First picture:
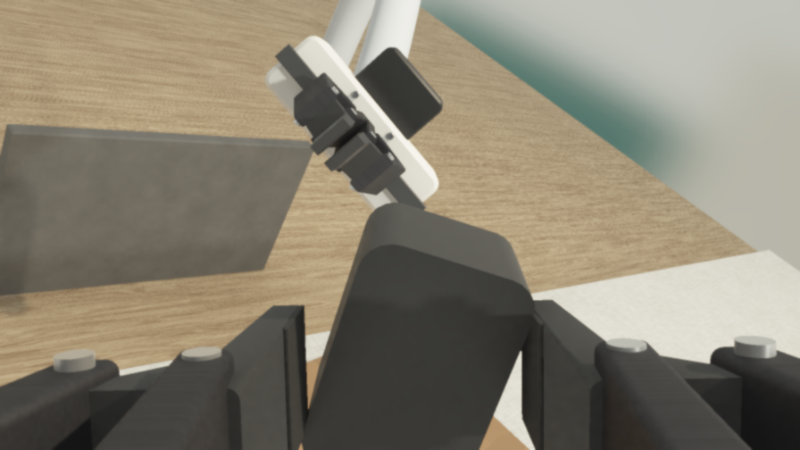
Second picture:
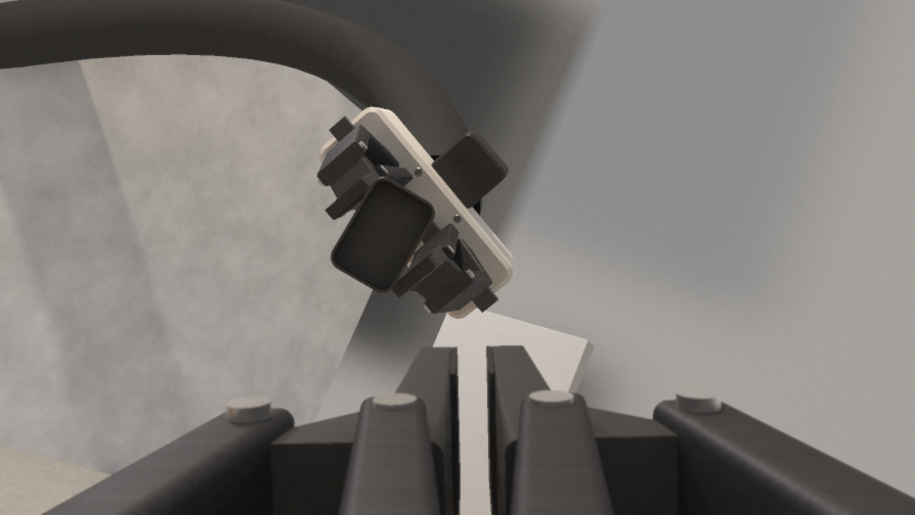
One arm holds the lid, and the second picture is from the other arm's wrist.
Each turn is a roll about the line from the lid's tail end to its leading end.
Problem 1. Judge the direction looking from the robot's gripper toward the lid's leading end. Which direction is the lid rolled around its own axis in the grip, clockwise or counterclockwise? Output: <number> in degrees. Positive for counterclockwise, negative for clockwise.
-20
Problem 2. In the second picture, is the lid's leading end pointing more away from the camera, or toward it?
Toward
